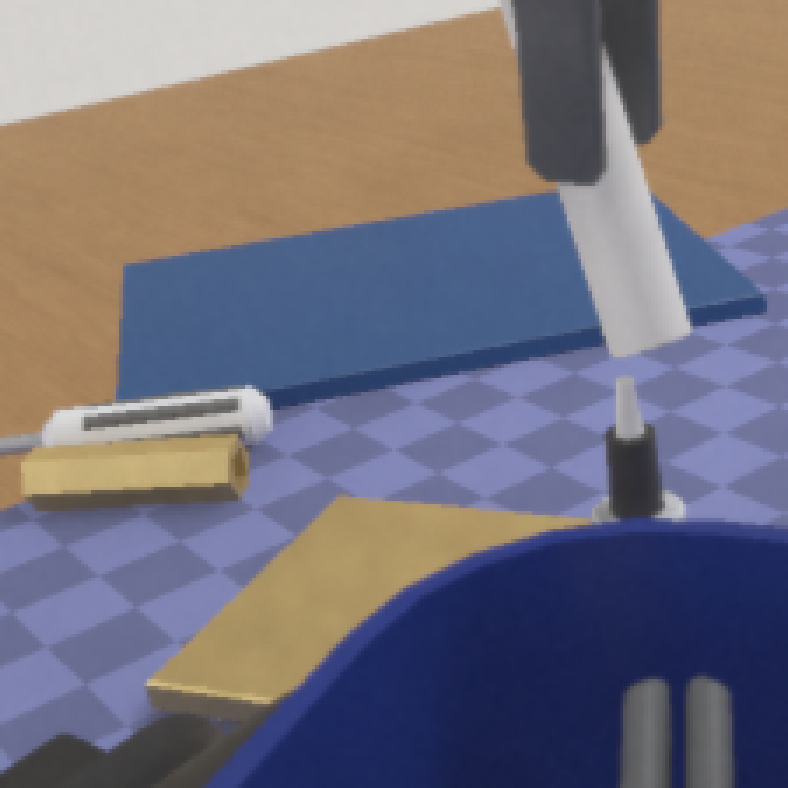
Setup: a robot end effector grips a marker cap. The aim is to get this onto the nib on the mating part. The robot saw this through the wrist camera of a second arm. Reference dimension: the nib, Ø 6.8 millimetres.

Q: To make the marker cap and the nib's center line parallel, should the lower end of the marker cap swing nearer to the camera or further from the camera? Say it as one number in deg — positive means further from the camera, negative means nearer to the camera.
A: +17
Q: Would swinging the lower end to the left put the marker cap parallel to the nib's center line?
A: Yes
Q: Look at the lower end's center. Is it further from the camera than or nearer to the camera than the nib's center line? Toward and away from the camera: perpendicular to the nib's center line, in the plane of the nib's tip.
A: Further
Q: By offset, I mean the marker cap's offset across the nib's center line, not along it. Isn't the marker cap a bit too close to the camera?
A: No
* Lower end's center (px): [652, 345]
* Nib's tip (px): [624, 380]
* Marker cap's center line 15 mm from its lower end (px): [614, 225]
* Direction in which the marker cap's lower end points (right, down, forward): [0.30, 0.94, 0.16]
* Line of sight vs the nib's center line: 66 deg
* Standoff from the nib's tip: 2 mm
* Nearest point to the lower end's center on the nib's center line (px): [623, 366]
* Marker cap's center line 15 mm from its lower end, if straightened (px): [641, 226]
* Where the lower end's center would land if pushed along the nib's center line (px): [653, 359]
